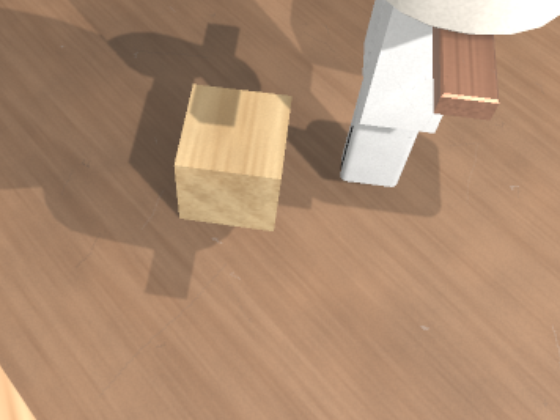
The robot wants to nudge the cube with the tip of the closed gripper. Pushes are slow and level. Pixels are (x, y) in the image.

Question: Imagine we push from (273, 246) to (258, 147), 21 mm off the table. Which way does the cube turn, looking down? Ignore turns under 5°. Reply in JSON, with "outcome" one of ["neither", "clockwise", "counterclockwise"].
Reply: {"outcome": "counterclockwise"}
